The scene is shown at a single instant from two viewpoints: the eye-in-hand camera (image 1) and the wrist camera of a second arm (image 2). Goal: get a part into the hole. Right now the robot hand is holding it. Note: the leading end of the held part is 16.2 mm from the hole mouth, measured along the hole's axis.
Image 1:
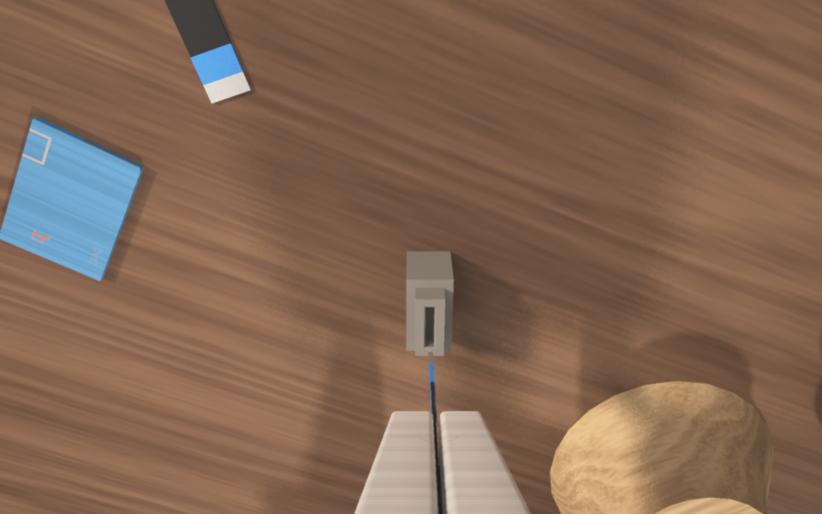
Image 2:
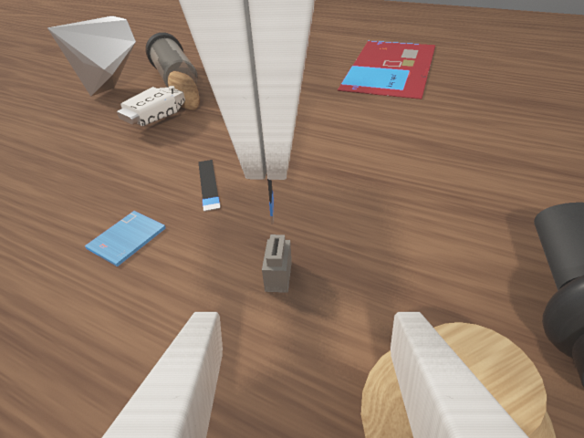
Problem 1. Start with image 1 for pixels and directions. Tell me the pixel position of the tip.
(431, 371)
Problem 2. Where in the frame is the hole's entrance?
(429, 328)
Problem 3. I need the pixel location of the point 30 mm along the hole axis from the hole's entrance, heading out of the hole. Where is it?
(433, 418)
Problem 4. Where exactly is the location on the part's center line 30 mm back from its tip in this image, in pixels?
(437, 479)
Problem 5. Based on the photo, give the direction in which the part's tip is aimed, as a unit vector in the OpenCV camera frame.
[0.00, -0.41, 0.91]
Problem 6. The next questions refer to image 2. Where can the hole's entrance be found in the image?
(275, 246)
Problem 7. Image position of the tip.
(272, 217)
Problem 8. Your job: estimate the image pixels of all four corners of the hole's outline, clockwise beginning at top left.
(274, 238), (279, 238), (276, 254), (271, 254)
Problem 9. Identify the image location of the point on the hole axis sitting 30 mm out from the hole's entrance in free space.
(270, 190)
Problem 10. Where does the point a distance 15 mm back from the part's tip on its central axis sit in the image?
(270, 186)
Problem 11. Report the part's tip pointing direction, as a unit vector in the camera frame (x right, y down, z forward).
[0.04, 0.78, 0.62]
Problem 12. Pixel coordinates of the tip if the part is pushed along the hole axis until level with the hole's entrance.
(275, 245)
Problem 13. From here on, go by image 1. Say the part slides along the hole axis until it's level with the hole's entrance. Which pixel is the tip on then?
(429, 327)
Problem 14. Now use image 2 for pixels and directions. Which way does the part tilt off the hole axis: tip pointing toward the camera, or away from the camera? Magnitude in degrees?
Toward, 2 degrees
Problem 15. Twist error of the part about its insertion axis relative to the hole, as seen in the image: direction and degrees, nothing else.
counterclockwise 4°
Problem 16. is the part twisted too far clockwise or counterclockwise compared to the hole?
counterclockwise
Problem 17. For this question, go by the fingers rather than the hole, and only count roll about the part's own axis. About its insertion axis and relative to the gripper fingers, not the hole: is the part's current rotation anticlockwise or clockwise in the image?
anticlockwise
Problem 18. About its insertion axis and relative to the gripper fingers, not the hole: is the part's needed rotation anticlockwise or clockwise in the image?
clockwise
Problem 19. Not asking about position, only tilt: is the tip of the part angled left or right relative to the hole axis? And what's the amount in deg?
Left, 1 degree
